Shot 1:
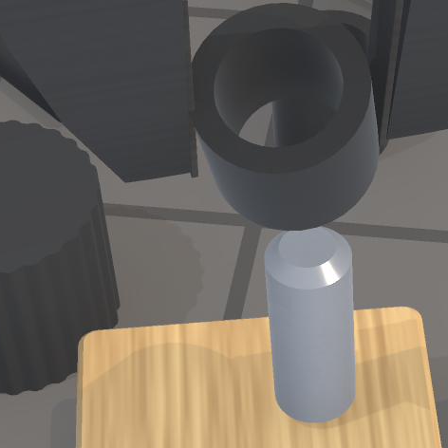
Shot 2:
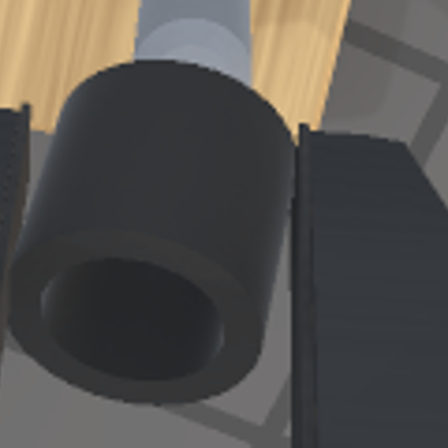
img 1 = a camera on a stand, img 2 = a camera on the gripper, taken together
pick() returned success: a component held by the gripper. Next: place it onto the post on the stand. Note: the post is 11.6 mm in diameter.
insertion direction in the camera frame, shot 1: [0.00, 0.68, 0.73]
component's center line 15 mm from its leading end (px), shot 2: (143, 277)
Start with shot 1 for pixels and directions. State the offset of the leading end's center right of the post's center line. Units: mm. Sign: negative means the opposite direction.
-1.0
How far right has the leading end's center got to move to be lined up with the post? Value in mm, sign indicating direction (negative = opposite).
1.0
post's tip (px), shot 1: (307, 246)
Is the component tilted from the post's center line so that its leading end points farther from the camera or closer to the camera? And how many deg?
farther, 25°
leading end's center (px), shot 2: (177, 148)
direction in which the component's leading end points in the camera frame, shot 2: [0.12, -0.67, 0.73]
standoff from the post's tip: 17.2 mm
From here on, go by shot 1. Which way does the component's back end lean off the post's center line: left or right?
left
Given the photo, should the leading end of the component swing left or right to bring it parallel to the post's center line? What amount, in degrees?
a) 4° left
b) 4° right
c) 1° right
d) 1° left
a
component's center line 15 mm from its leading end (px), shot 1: (282, 103)
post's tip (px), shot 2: (191, 83)
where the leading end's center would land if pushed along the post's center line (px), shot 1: (300, 246)
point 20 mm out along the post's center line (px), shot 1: (301, 134)
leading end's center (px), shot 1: (294, 151)
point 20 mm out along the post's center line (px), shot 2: (188, 163)
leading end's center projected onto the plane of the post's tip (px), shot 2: (181, 80)
